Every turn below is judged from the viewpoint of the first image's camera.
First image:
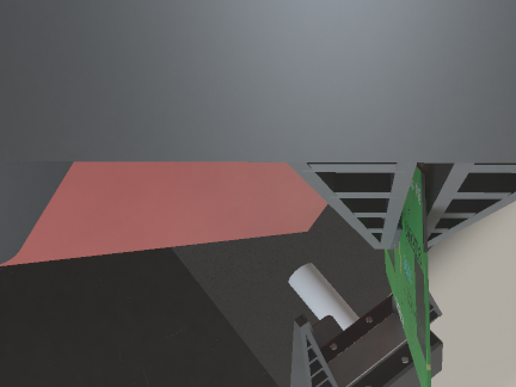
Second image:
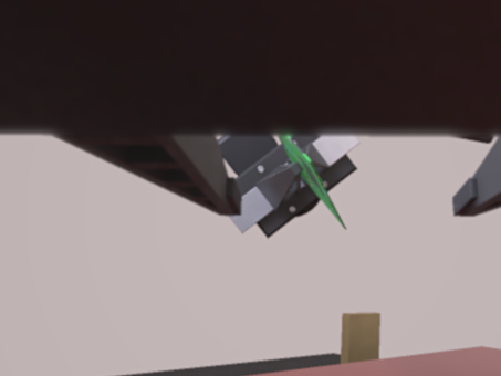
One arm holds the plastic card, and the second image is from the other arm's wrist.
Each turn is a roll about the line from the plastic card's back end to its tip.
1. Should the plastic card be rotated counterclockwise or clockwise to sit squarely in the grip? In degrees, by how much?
Clockwise, 4 degrees
